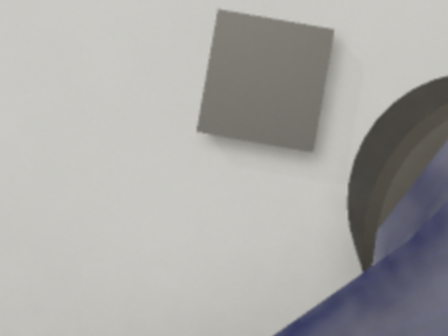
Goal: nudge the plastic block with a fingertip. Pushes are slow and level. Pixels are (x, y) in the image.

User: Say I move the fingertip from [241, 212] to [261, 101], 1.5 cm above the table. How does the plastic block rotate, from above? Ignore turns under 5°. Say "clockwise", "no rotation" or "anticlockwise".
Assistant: no rotation
